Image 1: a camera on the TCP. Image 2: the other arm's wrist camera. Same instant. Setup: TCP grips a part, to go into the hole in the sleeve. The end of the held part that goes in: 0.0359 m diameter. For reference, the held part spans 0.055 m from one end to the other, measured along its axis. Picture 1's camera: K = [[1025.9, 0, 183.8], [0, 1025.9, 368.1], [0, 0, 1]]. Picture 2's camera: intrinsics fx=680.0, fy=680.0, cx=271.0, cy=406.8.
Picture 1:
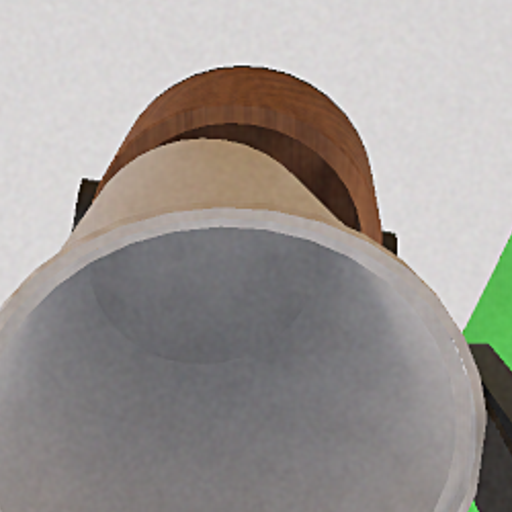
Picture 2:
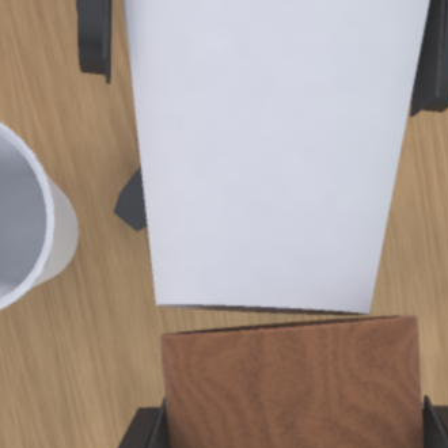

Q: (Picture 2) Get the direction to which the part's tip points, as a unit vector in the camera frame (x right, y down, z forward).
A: [-0.04, 0.99, 0.11]
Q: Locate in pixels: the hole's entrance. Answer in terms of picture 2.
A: x=287, y=324
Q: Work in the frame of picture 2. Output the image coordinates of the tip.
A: x=262, y=310
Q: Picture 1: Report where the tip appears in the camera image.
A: x=202, y=259
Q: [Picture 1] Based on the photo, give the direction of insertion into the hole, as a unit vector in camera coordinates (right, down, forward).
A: [0.11, -0.47, 0.88]
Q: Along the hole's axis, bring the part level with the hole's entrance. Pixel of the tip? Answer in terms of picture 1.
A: x=204, y=252
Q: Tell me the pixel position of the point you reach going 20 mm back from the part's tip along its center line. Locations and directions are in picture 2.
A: x=267, y=189
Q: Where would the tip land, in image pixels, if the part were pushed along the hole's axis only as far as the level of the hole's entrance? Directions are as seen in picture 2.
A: x=264, y=326
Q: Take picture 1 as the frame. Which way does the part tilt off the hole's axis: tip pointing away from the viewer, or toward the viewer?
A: Away
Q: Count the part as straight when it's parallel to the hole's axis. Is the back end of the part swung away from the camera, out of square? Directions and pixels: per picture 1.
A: No
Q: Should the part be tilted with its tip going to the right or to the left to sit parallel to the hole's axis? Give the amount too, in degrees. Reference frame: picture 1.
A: 7° right
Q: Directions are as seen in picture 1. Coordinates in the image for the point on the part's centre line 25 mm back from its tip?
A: x=209, y=332
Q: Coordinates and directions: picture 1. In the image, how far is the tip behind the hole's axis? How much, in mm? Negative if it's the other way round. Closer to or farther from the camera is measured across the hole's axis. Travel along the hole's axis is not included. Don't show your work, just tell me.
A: +1.1
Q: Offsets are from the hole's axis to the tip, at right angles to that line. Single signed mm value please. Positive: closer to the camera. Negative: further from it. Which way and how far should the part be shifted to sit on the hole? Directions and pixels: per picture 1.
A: 1.1
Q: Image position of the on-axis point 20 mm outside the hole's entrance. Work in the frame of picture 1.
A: x=222, y=306
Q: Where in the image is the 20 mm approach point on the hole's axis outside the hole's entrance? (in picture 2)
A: x=279, y=205
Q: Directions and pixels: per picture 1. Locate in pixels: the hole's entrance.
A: x=232, y=250
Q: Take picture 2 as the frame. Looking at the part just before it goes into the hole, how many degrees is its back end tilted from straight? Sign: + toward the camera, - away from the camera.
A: -2°
